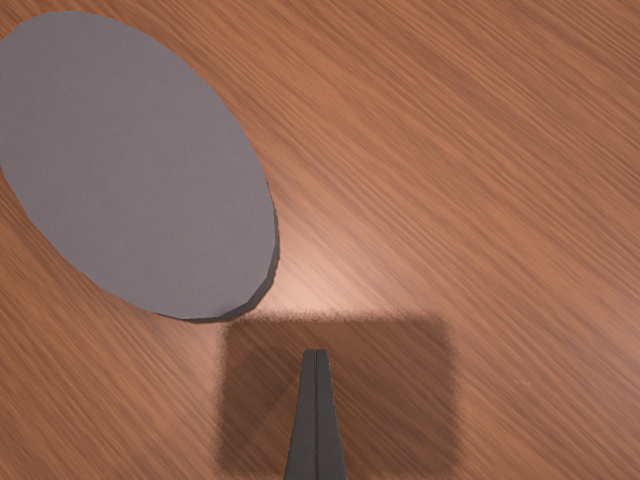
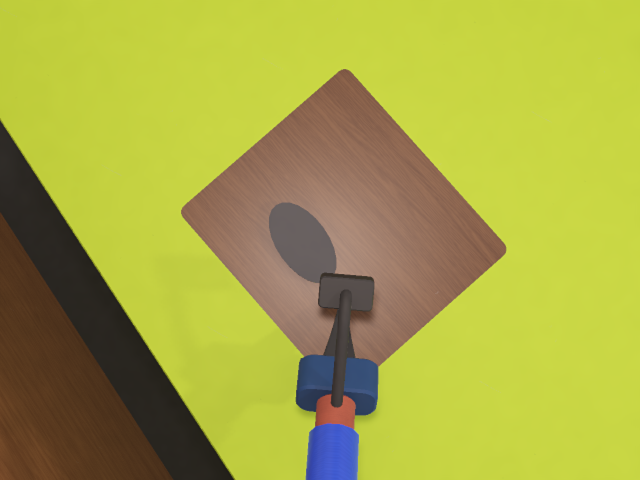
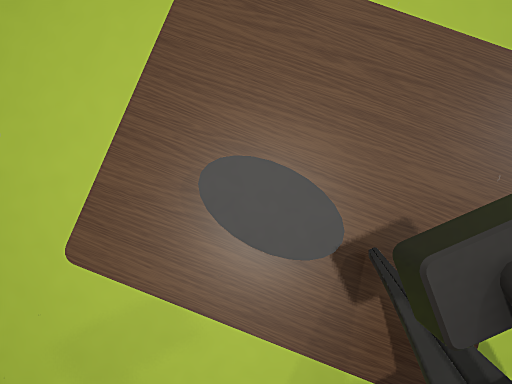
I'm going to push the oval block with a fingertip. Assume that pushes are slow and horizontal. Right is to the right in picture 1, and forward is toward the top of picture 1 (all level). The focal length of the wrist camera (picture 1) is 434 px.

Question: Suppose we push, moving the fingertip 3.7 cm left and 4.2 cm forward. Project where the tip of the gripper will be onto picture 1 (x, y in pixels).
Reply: (193, 213)

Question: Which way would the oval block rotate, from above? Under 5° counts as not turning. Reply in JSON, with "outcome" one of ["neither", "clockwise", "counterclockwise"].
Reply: {"outcome": "neither"}
